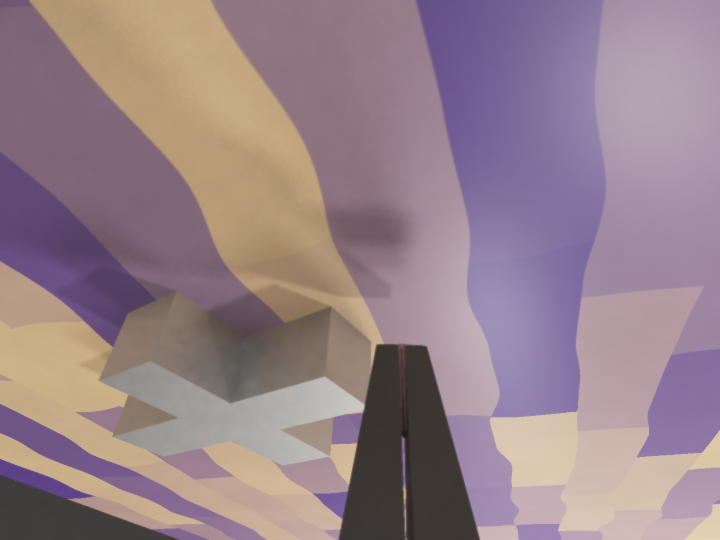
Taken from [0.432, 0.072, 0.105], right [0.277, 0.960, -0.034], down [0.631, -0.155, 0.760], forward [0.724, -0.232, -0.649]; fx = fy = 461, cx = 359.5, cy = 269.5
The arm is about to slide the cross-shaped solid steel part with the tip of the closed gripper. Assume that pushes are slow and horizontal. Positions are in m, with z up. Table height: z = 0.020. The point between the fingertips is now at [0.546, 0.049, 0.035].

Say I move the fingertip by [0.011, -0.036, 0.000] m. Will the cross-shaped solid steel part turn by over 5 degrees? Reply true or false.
false

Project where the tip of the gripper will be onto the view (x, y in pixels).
[299, 378]

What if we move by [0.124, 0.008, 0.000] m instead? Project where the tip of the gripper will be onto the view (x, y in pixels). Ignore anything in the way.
[472, 478]

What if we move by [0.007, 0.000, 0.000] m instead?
[405, 359]

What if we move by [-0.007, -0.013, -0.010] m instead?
[350, 311]
